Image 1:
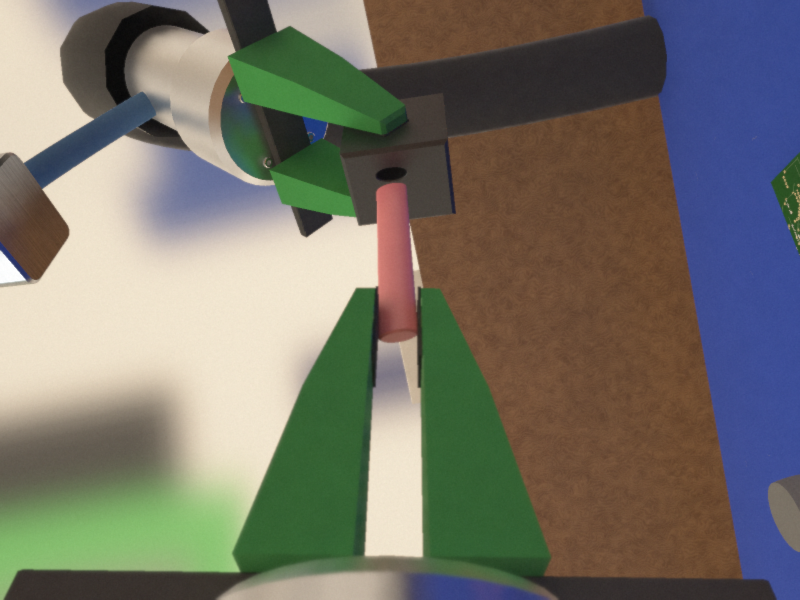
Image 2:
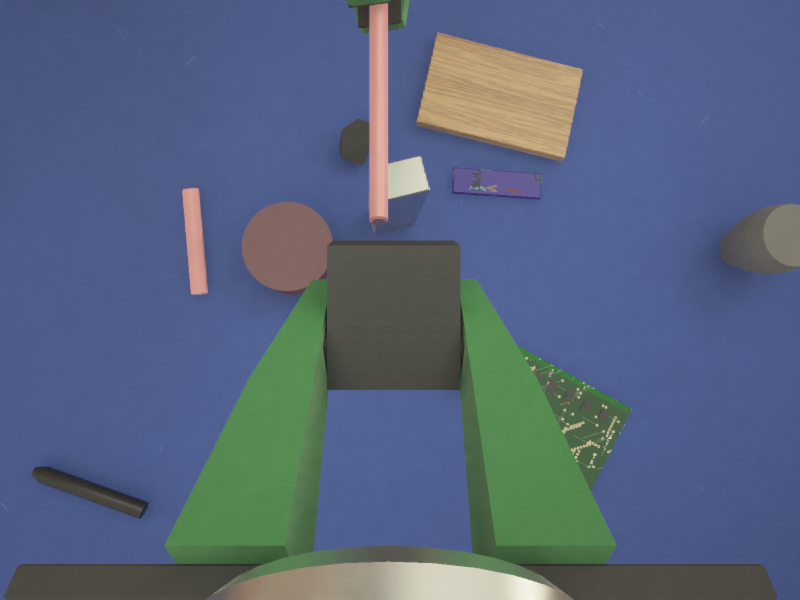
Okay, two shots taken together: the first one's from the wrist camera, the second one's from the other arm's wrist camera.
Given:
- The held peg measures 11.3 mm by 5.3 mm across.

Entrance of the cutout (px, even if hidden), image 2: (372, 247)

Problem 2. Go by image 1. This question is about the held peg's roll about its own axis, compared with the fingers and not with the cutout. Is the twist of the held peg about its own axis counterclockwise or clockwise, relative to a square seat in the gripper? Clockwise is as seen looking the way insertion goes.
Counterclockwise

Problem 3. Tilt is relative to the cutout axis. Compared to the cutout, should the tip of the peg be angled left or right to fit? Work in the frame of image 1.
Right.

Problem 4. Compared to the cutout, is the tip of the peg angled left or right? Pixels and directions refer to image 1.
Left.

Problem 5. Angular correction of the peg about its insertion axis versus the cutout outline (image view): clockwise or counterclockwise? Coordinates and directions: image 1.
clockwise

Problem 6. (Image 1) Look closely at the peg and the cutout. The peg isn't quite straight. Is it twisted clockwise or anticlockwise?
anticlockwise
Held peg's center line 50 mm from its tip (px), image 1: (395, 280)

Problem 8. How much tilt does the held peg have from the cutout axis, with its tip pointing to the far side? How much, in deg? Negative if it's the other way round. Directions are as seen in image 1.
1
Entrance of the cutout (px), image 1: (391, 174)
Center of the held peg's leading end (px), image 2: (378, 222)
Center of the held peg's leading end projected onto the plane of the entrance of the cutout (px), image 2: (378, 246)
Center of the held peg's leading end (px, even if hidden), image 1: (391, 188)
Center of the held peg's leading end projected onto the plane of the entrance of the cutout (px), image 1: (391, 178)
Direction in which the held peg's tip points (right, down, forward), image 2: [0.00, 1.00, -0.05]
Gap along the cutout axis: 7 mm

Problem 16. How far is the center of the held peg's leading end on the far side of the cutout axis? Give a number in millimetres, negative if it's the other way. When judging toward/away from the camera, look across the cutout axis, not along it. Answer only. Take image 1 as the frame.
2

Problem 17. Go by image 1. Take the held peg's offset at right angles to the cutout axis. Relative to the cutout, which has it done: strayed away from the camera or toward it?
away
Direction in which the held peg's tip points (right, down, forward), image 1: [-0.04, -0.70, 0.71]

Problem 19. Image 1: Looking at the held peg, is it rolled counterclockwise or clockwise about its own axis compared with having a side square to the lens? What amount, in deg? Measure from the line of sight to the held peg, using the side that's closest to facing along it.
Counterclockwise, 11°

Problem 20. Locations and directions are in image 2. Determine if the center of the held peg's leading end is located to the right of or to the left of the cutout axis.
Right

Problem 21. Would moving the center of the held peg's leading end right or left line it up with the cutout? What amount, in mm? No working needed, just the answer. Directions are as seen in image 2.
Left, 2 mm

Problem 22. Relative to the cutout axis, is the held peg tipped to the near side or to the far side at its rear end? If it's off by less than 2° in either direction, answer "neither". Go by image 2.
Far side

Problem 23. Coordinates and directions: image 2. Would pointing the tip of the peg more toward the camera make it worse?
Yes
